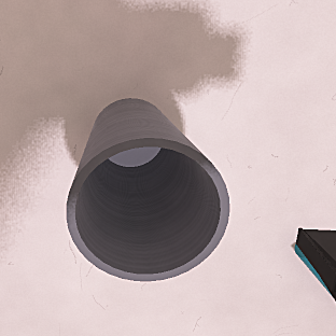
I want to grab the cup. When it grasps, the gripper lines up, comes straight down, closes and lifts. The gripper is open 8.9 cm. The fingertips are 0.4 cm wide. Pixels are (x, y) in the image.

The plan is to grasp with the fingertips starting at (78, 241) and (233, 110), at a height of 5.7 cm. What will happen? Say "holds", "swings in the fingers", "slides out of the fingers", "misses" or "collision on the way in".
holds
